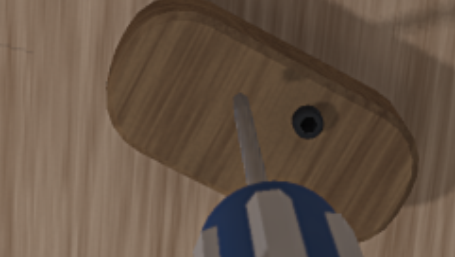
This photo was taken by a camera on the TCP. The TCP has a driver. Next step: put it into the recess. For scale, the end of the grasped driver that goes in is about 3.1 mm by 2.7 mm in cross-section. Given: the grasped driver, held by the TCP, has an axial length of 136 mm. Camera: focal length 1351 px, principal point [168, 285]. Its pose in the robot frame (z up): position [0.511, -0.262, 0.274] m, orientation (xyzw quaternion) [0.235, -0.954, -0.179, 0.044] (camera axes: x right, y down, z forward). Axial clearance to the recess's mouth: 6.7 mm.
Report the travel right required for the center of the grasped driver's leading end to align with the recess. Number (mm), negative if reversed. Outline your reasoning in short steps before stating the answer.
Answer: Tip at [240, 100], recess at [308, 125]
Gap along the axis ≈ 6.7 mm
Pushed straight in, it lands at [238, 92]
Its miss has a component of 71.4 px left
Scale that way ≈ 5.29 px/mm
Offset = 71.4 / 5.29 = 13.5 mm
Answer: 13.5

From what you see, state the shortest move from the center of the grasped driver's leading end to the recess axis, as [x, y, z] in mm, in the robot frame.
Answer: [-14.9, -0.6, 0.0]

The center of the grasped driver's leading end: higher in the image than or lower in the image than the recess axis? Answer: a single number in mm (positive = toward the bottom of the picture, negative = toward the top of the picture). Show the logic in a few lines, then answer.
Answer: Tip at [240, 100], recess at [308, 125]
Gap along the axis ≈ 6.7 mm
Pushed straight in, it lands at [238, 92]
Its miss has a component of 33.0 px toward the top of the picture
Scale that way ≈ 5.19 px/mm
Offset = 33.0 / 5.19 = 6.4 mm
Answer: -6.4

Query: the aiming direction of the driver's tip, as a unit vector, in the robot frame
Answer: [0.00, 0.00, -1.00]

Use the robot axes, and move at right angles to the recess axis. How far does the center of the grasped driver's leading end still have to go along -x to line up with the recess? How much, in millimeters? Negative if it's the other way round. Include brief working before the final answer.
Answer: Move right ≈ 13.5 mm, along [-0.89, -0.46, 0.00]
Move toward the bottom of the picture ≈ 6.4 mm, along [-0.46, 0.89, 0.00]
x: 13.5 × -0.89 + 6.4 × -0.46 = -15.0 mm
Answer: 15.0
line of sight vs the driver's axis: 14 degrees
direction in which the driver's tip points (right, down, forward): [0.00, -0.36, 0.93]
